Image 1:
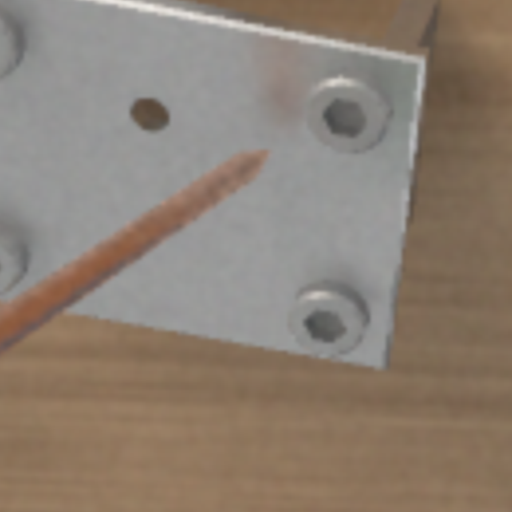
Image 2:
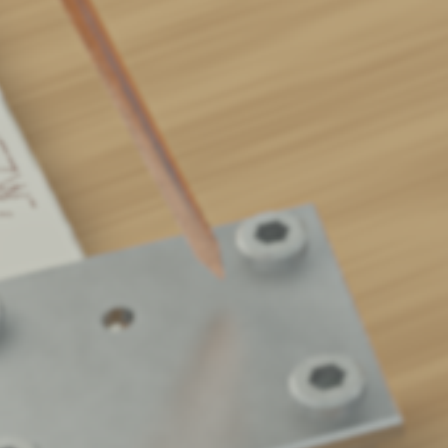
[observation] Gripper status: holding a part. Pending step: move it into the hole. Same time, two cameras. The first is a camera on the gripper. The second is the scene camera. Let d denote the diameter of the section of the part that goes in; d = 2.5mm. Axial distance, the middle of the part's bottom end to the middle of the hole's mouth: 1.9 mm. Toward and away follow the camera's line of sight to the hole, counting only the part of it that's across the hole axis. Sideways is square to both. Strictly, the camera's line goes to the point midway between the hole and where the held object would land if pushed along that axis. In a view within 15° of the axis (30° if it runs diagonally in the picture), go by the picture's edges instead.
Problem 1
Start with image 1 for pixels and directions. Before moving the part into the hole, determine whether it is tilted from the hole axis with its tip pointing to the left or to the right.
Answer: right

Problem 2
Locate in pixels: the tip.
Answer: (268, 150)

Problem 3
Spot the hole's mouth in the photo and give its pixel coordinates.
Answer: (149, 114)

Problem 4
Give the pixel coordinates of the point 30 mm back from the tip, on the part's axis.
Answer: (36, 306)

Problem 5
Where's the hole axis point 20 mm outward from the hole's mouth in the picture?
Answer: (56, 243)

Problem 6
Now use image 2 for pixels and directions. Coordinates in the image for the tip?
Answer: (222, 278)

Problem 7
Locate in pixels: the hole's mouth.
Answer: (117, 318)

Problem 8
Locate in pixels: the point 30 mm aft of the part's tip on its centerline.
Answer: (97, 42)

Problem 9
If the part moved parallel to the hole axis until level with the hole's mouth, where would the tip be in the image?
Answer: (224, 292)

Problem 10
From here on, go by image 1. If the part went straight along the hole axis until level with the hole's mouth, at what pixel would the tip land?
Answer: (275, 139)

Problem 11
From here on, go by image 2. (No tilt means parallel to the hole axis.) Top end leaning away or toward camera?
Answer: away

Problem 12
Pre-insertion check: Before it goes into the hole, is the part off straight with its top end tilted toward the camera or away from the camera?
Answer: Its top end is tilted 4° away from the camera.

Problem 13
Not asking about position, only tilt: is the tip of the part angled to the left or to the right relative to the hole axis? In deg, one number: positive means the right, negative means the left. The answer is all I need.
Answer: 15

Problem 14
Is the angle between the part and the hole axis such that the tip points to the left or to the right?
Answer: right

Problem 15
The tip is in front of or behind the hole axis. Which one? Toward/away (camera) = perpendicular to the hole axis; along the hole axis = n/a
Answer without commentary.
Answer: behind
